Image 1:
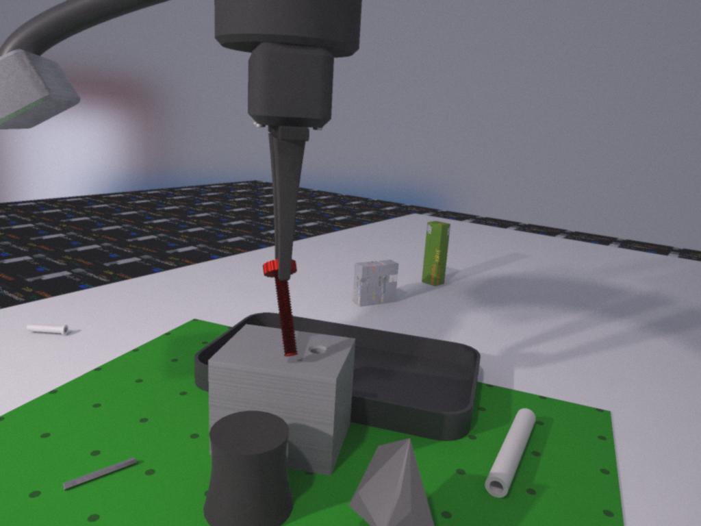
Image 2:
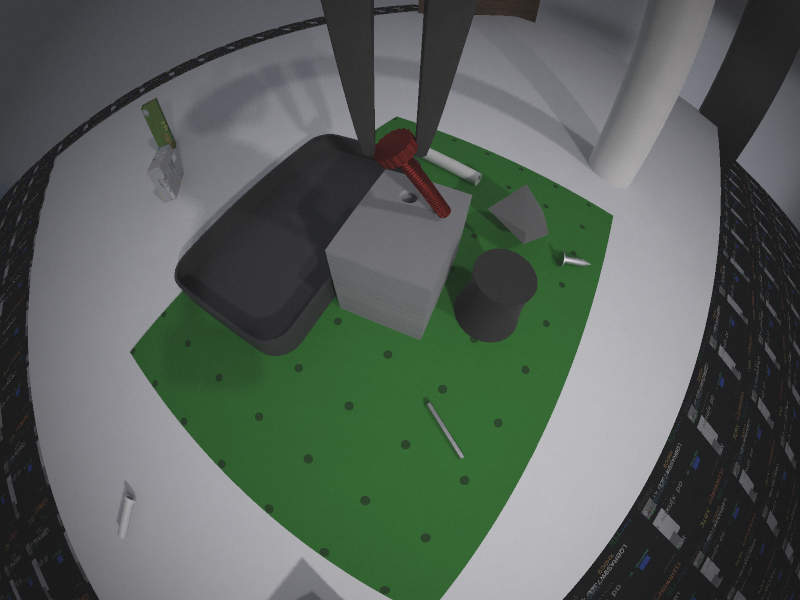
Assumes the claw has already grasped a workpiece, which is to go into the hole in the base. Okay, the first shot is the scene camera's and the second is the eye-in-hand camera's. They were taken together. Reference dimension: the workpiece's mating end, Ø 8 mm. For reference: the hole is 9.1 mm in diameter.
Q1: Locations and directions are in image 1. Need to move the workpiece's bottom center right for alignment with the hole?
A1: Yes
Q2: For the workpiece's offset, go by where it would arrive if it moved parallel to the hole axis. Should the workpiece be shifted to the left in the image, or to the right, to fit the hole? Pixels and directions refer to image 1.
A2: It should be shifted to the right.
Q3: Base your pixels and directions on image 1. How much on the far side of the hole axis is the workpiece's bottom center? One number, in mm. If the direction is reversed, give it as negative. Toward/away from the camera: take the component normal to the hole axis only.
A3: -20.4
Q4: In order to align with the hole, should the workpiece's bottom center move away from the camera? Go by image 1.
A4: Yes
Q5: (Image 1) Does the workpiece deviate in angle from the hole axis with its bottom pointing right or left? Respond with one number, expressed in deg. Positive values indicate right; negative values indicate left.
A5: 9.9
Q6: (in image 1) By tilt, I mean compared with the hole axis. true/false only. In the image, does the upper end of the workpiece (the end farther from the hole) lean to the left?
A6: true
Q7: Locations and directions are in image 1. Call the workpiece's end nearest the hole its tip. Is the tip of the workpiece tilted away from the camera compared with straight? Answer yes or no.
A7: no
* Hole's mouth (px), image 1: (318, 349)
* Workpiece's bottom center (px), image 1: (291, 355)
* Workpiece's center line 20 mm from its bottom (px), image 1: (286, 319)
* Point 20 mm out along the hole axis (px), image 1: (319, 317)
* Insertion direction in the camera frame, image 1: [-0.06, 0.96, 0.27]
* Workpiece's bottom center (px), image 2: (444, 212)
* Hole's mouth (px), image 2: (409, 196)
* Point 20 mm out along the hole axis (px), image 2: (411, 168)
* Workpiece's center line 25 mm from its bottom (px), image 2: (422, 183)
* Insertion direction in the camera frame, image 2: [-0.03, 0.50, 0.86]
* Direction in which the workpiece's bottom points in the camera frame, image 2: [0.51, 0.35, 0.79]
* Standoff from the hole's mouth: 5.3 mm
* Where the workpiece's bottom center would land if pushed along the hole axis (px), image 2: (443, 219)
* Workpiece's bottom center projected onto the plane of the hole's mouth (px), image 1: (290, 364)
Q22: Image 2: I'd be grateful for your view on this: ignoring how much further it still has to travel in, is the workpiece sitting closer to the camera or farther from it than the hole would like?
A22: closer
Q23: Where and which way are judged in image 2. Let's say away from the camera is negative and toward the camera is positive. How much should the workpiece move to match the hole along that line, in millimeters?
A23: -15.5 mm
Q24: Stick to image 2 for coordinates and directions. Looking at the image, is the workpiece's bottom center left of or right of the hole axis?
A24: Right
